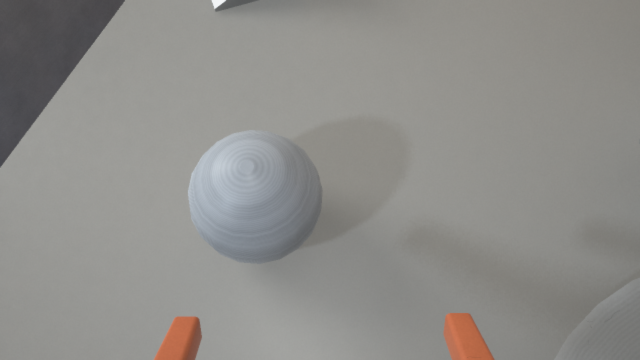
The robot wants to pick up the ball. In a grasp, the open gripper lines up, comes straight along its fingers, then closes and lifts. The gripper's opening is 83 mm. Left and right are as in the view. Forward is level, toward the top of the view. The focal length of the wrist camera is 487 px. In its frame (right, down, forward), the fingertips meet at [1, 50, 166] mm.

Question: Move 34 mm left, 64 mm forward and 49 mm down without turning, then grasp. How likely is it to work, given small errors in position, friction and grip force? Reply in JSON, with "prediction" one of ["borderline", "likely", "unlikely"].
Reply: {"prediction": "likely"}

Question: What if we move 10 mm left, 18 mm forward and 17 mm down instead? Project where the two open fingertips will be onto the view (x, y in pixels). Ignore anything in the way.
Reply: [190, 288] and [404, 285]

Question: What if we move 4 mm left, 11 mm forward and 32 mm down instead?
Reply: [211, 312] and [413, 309]

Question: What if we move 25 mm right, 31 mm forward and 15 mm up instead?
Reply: [272, 227] and [517, 223]

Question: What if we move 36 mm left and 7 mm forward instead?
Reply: [98, 309] and [337, 305]

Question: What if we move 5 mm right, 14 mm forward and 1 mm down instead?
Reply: [220, 287] and [454, 284]

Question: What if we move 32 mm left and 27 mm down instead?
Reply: [136, 339] and [347, 336]

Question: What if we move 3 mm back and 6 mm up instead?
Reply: [195, 333] and [449, 330]
